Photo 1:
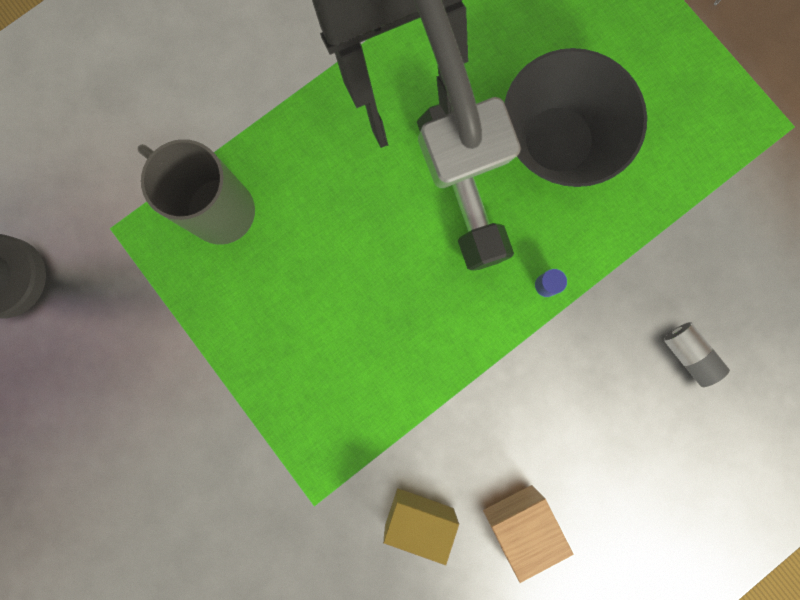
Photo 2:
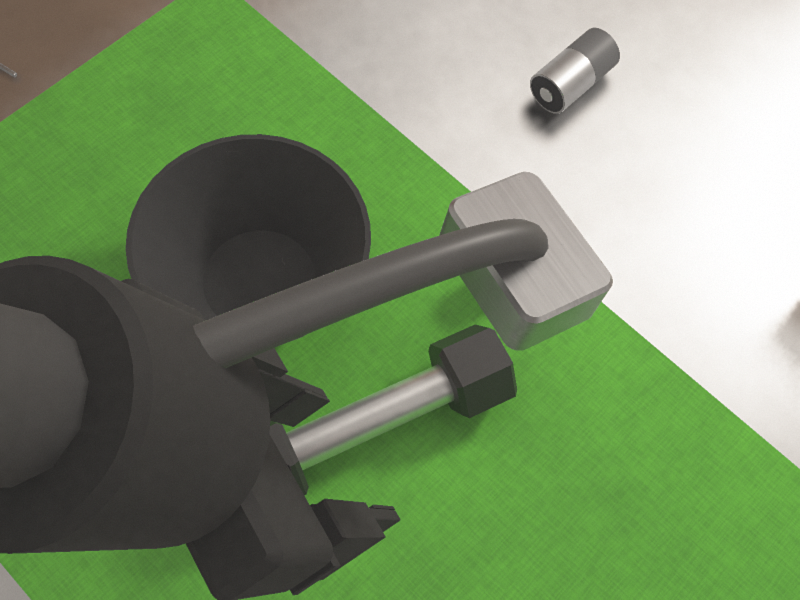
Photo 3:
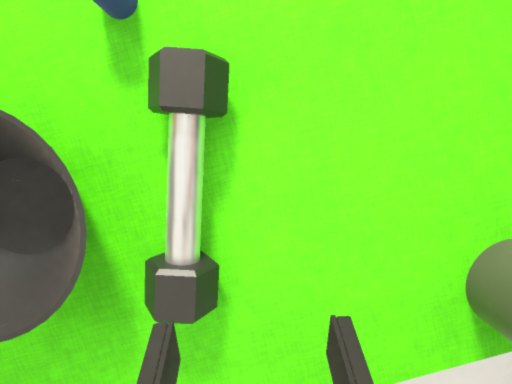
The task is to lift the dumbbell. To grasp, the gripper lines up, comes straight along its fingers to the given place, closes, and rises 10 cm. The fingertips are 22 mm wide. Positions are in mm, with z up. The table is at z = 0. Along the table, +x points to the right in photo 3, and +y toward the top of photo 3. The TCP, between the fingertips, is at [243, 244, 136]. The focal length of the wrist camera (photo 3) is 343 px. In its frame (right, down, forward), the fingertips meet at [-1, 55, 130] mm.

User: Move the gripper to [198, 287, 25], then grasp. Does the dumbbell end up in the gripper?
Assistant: Yes

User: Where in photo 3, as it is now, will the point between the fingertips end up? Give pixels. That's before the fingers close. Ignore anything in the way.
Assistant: [183, 186]
